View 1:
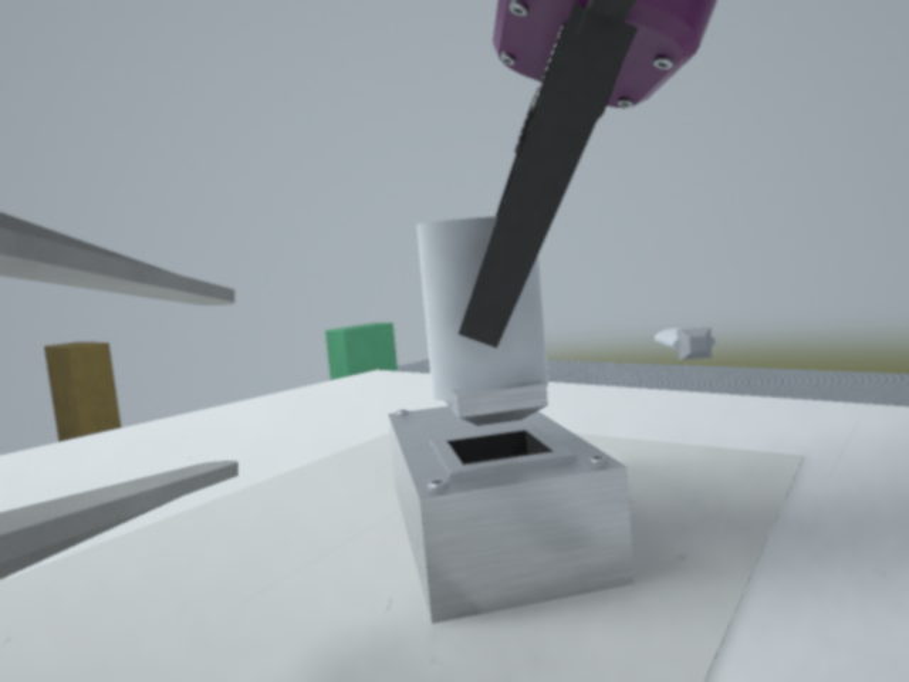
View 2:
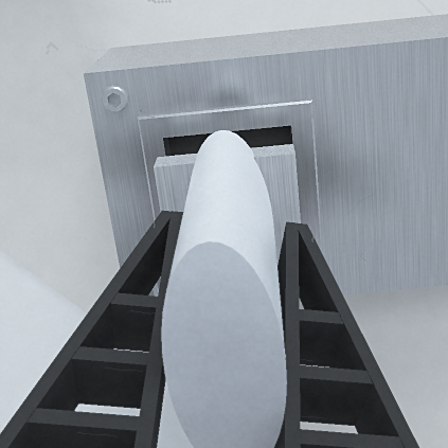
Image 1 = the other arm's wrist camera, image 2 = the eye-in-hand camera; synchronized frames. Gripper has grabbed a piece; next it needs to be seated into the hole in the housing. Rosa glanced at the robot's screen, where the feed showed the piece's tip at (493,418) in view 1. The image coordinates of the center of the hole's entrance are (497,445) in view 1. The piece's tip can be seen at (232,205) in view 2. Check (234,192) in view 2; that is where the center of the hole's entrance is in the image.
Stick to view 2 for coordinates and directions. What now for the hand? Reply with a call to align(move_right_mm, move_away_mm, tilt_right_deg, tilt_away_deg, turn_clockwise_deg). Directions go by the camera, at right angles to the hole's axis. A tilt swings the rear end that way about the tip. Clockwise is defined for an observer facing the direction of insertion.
align(0.1, 0.3, 0, 0, 0)

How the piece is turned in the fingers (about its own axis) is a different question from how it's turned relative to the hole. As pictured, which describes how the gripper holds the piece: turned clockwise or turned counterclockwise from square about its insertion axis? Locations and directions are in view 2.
It's held turned counterclockwise from square.
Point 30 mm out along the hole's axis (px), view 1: (488,345)
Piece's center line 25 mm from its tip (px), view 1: (486,333)
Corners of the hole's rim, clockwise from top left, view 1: (446,440), (525,429), (554,451), (463,465)
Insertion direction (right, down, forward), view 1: [0.09, 0.99, 0.10]
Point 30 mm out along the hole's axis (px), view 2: (230,251)
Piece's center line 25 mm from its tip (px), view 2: (230,258)
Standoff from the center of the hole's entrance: 8.4 mm
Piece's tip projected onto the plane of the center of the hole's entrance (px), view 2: (233,191)
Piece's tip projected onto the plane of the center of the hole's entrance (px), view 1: (496,446)
